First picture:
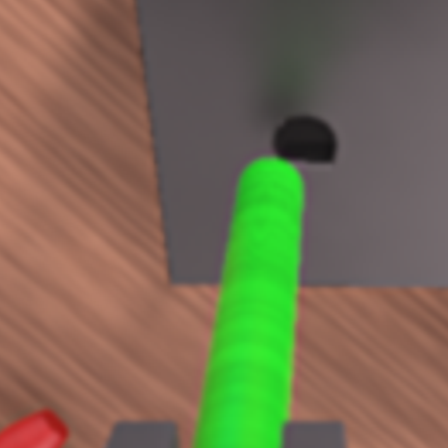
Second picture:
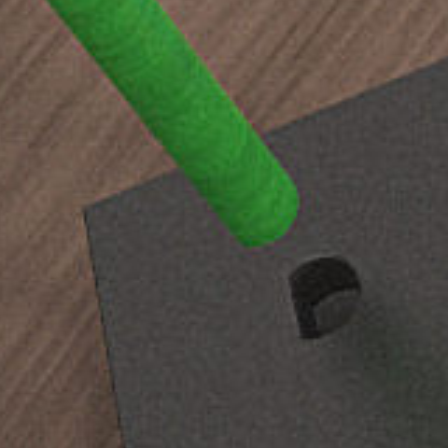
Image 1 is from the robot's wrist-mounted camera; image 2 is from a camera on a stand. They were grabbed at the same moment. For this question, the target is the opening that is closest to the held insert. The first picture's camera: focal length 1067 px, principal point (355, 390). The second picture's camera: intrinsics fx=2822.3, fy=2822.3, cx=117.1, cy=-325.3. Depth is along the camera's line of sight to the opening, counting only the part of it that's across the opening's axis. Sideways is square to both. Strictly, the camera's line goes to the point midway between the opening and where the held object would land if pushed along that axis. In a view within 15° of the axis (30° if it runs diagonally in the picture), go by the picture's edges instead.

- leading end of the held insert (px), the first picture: (271, 187)
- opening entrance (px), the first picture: (304, 147)
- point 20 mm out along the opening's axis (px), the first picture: (295, 216)
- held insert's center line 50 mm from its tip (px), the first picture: (242, 425)
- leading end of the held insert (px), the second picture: (259, 209)
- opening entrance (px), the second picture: (316, 295)
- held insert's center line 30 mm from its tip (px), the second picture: (135, 49)
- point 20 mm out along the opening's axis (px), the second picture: (234, 195)
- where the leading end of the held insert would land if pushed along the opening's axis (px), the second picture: (304, 265)
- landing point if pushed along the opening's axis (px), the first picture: (277, 149)

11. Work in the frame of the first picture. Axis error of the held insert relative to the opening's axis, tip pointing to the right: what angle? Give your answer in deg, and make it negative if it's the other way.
-1

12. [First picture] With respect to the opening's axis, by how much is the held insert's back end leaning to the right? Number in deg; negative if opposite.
1

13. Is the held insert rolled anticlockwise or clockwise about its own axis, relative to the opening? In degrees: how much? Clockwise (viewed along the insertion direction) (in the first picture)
0°

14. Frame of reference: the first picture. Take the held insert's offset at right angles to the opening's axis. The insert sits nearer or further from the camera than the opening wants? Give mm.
Further, 1.1 mm.

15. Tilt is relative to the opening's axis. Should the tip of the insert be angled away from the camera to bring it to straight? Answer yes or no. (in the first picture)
no

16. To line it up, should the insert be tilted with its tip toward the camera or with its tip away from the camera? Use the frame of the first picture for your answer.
Tilt it 2° with its tip toward the camera.

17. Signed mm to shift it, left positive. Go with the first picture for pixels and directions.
-3.6 mm

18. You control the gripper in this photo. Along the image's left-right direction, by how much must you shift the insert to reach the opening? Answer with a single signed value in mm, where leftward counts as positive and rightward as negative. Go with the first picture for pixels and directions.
-3.6 mm
